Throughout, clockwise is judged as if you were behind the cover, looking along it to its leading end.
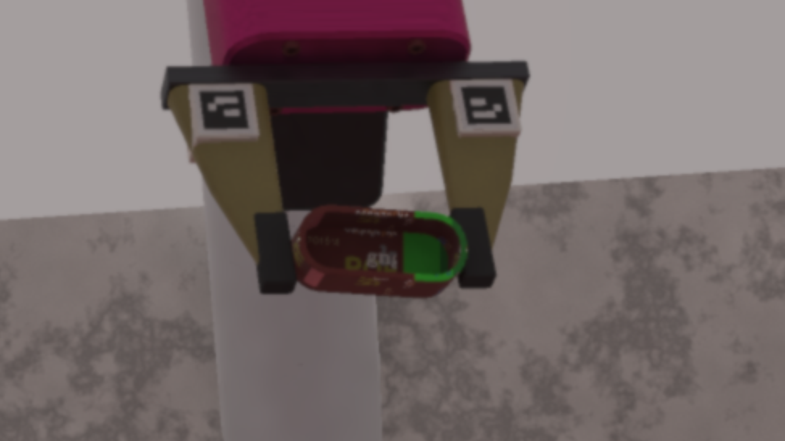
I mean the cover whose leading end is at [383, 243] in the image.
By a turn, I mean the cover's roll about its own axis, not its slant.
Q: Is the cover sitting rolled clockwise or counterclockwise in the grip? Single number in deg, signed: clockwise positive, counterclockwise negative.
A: -6
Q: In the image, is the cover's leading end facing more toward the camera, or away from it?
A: toward
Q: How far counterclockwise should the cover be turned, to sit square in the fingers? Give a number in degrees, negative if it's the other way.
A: -6
